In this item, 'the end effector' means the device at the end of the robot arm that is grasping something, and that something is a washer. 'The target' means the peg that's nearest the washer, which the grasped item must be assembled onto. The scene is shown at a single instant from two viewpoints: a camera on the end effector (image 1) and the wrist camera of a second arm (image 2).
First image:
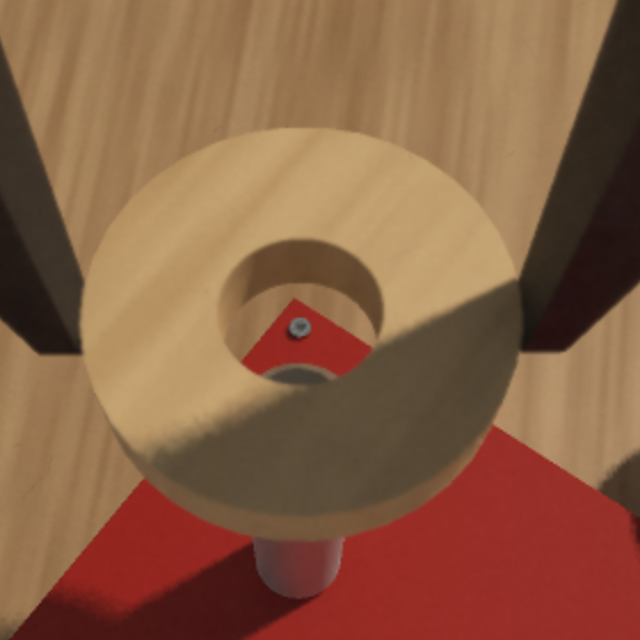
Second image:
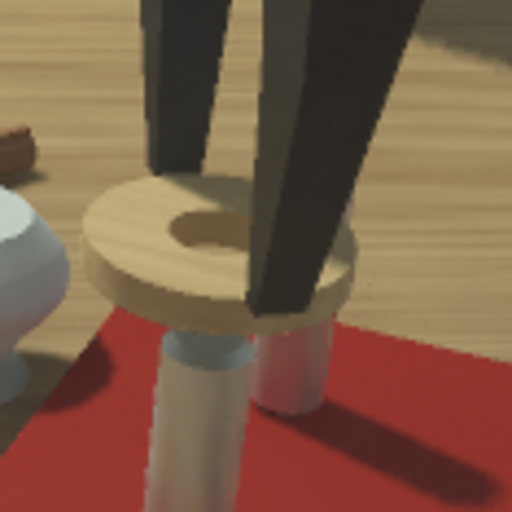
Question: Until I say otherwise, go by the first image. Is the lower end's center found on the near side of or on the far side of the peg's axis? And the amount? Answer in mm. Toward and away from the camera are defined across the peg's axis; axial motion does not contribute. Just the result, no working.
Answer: 0.1 mm to the far side
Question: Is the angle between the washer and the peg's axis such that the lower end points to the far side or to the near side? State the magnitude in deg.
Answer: 0 deg
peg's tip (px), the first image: [297, 410]
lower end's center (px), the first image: [300, 350]
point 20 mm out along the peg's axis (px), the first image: [296, 302]
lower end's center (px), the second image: [216, 269]
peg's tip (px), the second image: [209, 335]
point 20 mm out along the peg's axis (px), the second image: [222, 225]
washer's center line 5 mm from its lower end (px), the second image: [219, 241]
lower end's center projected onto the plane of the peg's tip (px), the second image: [208, 334]
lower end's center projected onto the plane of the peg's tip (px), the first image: [300, 409]
